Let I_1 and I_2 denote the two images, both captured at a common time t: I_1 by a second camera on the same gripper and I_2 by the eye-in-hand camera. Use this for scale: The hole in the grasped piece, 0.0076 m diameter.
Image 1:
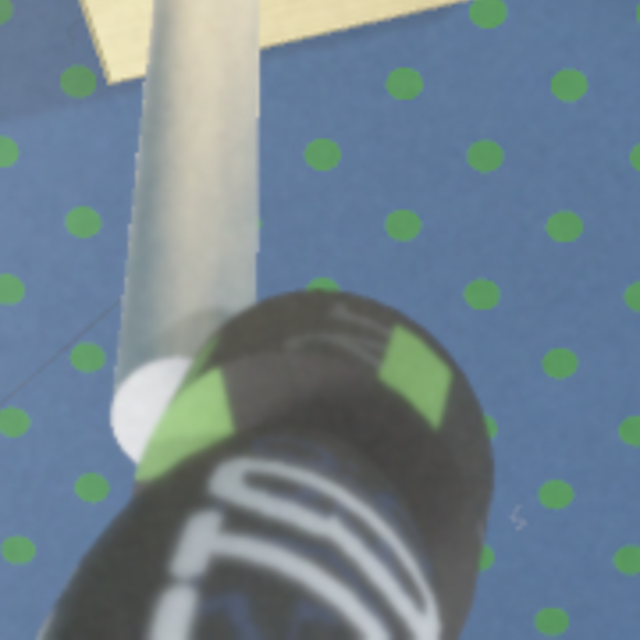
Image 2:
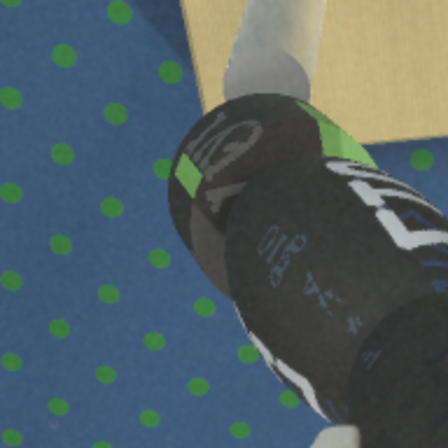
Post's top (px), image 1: (183, 418)
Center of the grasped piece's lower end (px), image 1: (330, 454)
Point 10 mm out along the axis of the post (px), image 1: (174, 573)
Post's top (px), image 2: (266, 89)
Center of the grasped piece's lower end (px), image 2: (262, 187)
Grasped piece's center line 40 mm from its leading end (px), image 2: (429, 371)
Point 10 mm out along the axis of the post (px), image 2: (255, 136)
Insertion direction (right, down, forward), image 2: [-0.01, -0.57, 0.82]
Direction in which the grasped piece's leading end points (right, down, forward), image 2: [-0.36, -0.44, 0.82]
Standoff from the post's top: 3 mm
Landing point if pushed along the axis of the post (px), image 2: (265, 173)
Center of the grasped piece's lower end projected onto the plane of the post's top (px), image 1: (329, 410)
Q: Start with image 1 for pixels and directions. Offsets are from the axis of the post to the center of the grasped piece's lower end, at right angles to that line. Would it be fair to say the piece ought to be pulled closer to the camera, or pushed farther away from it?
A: pushed
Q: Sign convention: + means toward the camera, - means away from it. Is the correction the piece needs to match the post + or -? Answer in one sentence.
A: The correction is -.
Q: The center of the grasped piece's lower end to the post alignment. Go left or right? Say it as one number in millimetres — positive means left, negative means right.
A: 7
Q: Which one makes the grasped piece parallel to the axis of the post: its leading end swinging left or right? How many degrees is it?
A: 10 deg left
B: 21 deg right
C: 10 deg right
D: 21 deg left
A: A
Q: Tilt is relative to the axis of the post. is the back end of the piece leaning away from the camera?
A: no
